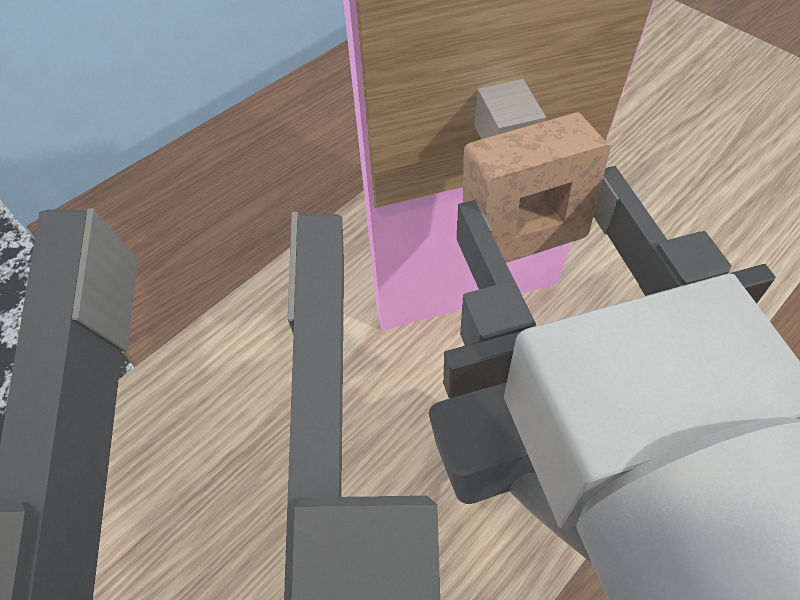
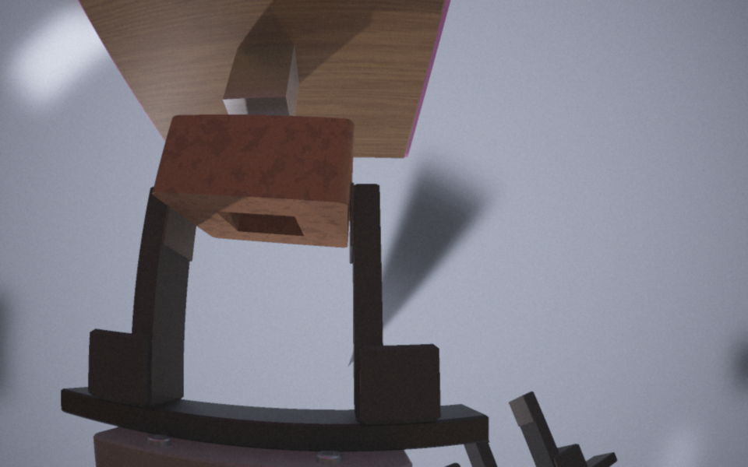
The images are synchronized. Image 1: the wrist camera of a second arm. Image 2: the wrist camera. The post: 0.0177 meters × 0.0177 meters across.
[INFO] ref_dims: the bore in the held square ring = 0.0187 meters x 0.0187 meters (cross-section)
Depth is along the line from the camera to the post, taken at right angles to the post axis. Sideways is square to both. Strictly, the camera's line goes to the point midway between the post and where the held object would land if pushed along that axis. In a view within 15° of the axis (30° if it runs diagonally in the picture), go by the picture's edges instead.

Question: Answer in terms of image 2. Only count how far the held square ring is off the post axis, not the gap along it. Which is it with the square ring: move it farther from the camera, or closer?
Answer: Move it farther from the camera, 3.1 mm.

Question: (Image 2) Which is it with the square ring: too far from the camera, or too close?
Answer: Too close to the camera, 3.1 mm.

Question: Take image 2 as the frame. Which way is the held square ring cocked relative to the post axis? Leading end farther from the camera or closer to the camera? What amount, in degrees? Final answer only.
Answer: closer, 7°

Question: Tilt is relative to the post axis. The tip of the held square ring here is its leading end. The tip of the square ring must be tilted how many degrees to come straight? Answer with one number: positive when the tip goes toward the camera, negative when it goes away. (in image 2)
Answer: -7°

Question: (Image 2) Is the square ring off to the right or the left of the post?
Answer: It's off to the right.

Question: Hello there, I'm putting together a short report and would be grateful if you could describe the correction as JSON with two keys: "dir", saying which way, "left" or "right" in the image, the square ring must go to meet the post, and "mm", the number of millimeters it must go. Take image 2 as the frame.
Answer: {"dir": "left", "mm": 5.4}

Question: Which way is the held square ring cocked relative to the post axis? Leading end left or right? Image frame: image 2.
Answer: right

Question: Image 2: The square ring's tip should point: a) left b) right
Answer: a

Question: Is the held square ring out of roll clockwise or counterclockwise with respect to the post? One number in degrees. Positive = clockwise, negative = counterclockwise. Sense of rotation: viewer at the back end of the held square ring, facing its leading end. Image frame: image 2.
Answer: 0

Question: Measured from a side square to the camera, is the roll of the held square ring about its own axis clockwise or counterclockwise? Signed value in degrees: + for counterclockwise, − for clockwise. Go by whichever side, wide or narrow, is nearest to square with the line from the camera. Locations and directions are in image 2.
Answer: 15
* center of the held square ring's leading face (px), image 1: (517, 176)
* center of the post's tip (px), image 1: (519, 141)
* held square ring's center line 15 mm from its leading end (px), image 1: (537, 204)
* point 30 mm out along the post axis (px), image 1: (552, 202)
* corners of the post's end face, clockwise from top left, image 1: (498, 128), (546, 117), (538, 153), (493, 164)
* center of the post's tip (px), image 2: (259, 117)
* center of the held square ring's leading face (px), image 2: (273, 156)
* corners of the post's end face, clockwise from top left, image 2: (222, 99), (285, 96), (293, 134), (237, 136)
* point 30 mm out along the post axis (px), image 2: (245, 213)
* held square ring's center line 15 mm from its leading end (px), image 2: (264, 210)
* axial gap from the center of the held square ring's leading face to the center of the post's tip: 14.3 mm
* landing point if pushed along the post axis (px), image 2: (279, 113)
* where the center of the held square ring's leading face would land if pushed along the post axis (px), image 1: (503, 148)

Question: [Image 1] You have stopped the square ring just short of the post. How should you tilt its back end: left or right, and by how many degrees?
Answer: Left, 6°
